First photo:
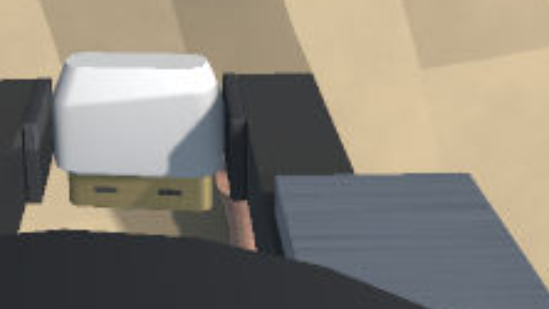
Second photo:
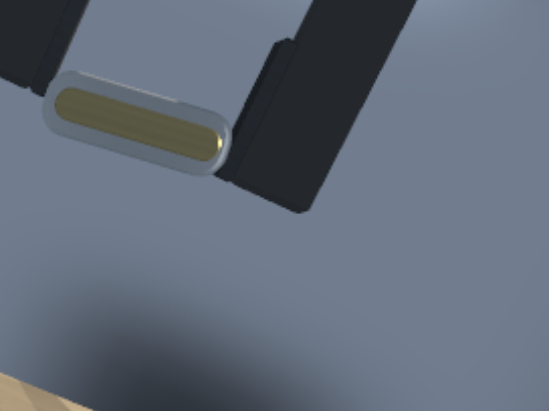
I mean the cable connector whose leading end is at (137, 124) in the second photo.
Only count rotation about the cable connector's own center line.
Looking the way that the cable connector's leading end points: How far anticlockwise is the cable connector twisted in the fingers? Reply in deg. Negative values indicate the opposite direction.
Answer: -7.6

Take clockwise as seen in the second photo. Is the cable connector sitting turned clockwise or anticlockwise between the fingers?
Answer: anticlockwise

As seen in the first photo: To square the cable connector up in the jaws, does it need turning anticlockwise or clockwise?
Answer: anticlockwise
